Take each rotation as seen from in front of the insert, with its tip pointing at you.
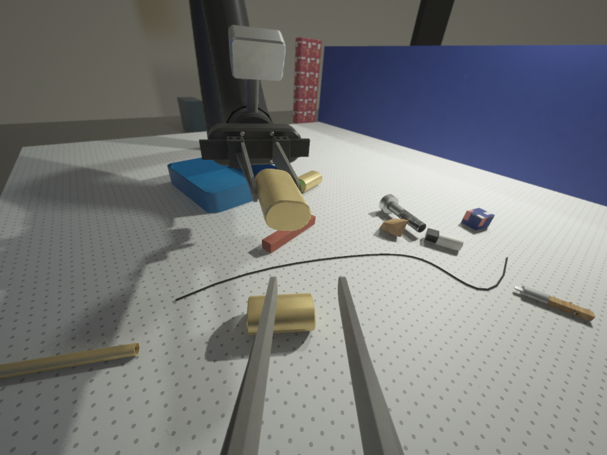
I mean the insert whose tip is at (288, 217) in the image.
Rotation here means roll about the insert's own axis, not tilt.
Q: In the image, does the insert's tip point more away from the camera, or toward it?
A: toward
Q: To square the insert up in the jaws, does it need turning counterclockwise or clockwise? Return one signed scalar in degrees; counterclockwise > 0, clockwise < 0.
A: 10
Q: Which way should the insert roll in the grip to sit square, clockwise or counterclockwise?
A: counterclockwise
